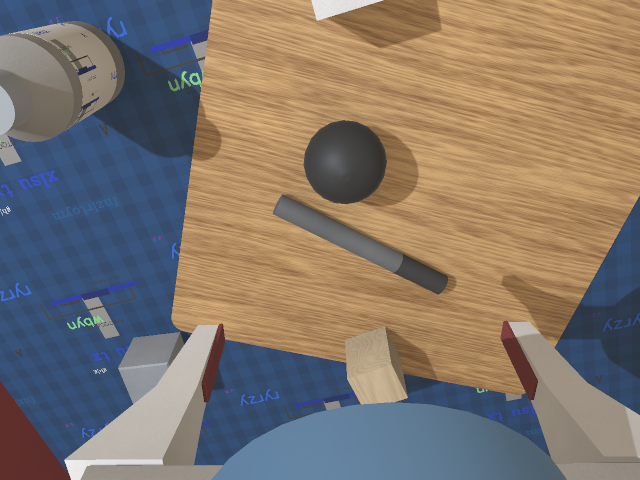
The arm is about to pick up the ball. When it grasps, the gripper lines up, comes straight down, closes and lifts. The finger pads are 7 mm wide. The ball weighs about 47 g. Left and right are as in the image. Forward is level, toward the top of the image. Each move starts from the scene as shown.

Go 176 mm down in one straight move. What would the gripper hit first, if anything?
Nothing

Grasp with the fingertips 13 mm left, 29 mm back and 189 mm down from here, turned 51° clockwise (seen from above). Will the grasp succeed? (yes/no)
no

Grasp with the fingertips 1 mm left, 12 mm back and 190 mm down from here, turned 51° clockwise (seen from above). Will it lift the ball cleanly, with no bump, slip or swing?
Yes

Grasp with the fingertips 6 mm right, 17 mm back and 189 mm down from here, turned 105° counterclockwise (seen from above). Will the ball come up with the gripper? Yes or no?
Yes

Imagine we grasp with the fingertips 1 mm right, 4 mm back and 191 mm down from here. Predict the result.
It's held firmly, and lifts cleanly.
